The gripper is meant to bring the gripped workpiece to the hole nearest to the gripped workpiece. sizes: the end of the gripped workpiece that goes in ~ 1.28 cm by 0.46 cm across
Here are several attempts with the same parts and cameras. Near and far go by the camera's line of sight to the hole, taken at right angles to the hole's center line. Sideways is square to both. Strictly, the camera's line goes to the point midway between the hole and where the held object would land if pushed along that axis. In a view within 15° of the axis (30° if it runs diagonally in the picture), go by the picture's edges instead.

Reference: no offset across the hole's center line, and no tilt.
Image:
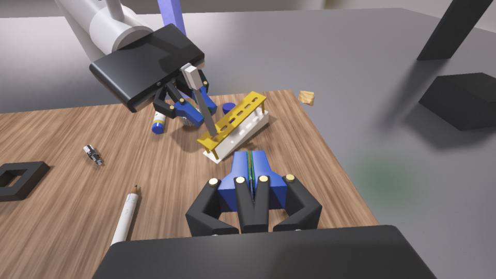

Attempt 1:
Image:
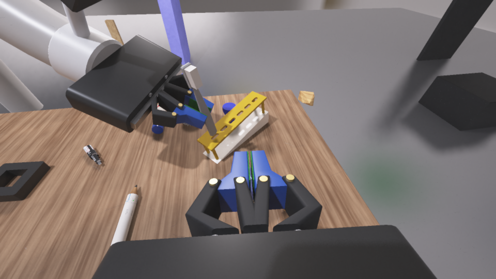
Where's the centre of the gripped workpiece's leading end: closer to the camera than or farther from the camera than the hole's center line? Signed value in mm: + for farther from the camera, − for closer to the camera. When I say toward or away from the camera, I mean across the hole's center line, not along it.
-0.1

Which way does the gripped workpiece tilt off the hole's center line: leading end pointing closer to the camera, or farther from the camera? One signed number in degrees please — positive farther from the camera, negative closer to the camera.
0.0
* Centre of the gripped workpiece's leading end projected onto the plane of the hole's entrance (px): x=214, y=136

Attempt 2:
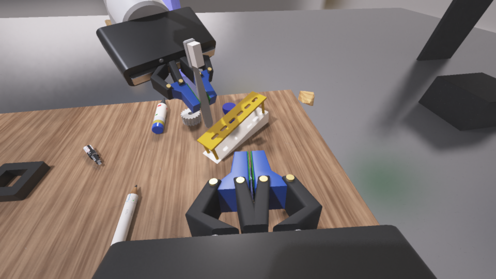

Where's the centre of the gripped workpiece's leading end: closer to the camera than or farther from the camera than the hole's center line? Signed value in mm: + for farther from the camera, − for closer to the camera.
-0.8

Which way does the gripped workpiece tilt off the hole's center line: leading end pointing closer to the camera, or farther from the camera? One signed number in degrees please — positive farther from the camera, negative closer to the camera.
-4.1
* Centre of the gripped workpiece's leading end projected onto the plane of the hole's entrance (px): x=214, y=137

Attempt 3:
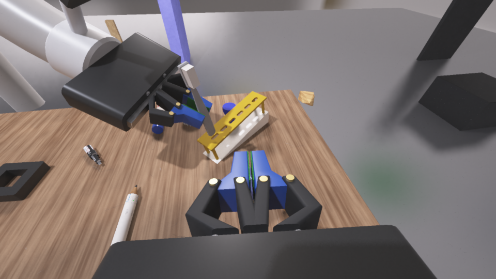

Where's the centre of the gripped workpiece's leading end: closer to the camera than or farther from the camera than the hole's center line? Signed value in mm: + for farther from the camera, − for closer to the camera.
-1.3

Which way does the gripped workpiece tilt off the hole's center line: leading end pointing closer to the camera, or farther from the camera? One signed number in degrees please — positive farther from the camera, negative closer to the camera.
0.0
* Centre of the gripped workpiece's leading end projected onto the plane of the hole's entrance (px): x=213, y=137

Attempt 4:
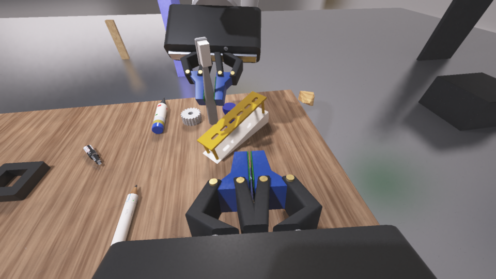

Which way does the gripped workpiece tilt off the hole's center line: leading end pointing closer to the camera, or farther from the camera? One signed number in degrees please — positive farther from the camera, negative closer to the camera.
-1.0
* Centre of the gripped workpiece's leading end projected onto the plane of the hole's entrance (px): x=218, y=135

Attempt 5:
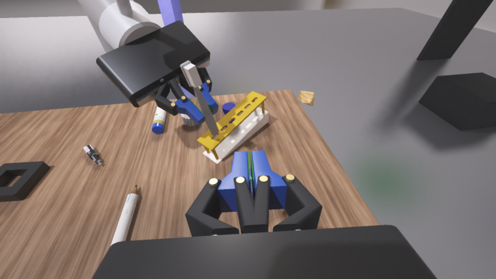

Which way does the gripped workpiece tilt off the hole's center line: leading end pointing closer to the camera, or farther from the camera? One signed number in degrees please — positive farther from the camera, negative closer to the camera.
-2.4
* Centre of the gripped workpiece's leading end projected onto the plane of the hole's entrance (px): x=216, y=136

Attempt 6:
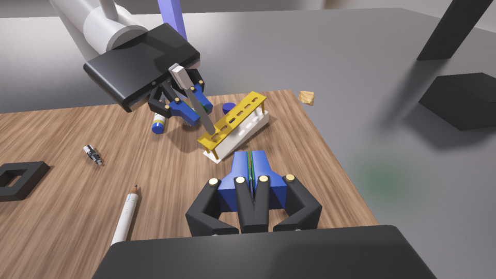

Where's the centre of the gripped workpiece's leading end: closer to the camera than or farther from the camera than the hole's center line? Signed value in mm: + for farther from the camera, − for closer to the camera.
+1.5
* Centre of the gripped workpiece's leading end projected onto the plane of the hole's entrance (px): x=214, y=135
